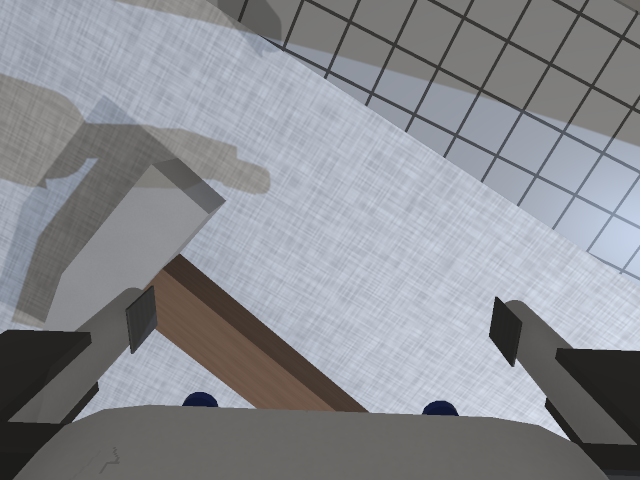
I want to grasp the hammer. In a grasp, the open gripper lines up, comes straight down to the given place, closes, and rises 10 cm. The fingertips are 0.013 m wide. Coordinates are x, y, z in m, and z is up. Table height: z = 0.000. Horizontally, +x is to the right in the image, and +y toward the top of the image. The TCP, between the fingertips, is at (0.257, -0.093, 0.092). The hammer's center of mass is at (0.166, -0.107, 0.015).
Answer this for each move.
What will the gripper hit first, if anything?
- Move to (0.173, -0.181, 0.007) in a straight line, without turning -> The hammer
